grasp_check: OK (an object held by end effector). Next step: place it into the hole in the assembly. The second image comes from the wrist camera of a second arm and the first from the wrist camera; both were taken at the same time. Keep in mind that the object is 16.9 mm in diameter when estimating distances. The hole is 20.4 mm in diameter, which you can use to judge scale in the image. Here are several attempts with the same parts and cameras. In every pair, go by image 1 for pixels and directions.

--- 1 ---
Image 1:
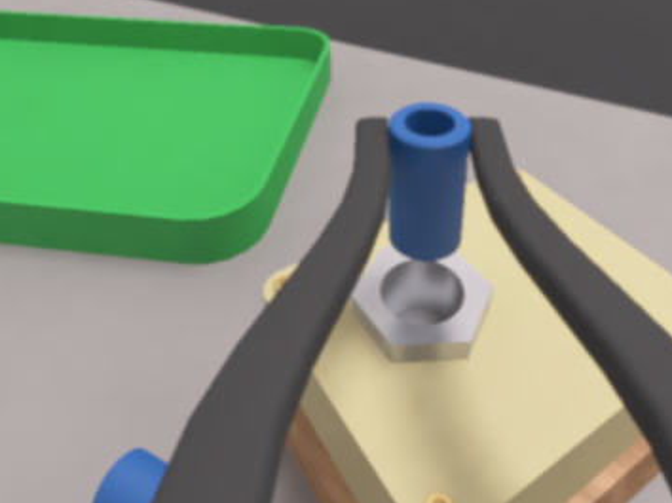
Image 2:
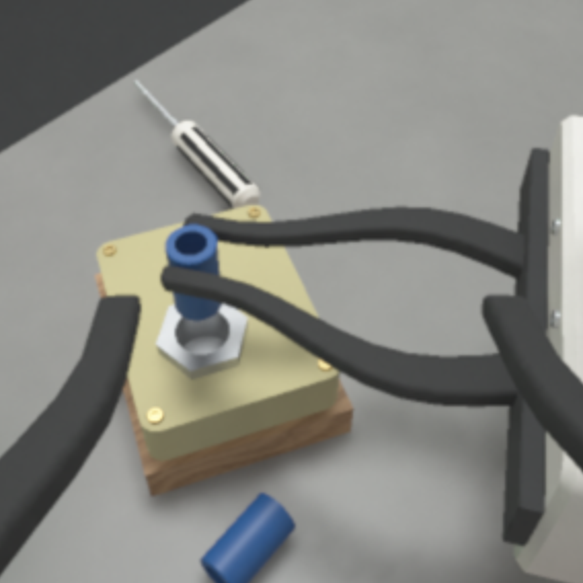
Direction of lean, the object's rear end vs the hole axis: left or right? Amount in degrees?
0.0°
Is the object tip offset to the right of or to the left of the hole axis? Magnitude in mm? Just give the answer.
0 mm
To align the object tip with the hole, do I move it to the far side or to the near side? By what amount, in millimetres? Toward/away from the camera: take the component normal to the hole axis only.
0 mm

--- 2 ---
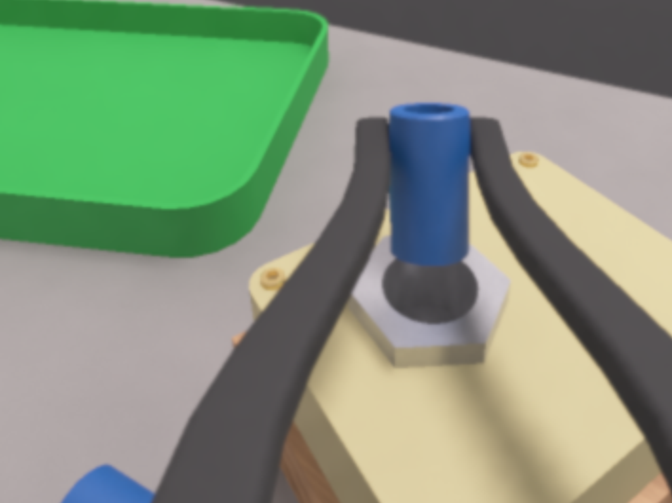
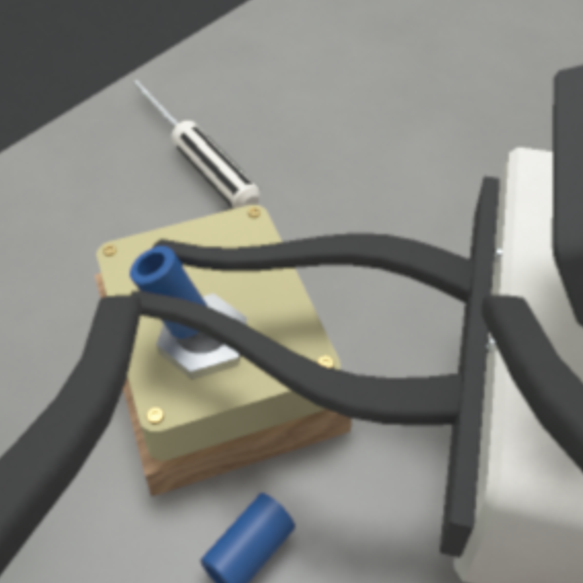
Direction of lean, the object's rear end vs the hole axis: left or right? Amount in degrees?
left, 2.9°
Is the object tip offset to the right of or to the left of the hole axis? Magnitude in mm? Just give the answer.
0 mm
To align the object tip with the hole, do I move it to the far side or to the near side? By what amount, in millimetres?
near side, 5 mm
